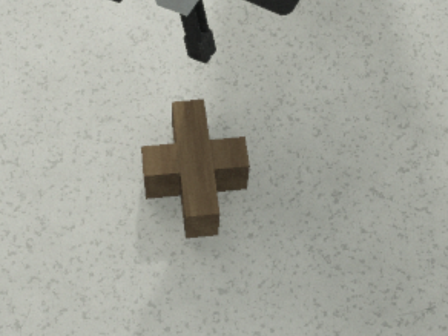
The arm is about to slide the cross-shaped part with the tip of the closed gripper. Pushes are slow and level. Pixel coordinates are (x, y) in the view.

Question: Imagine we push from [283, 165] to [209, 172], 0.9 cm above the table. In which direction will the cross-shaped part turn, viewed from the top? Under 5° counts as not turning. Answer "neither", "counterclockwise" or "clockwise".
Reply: neither
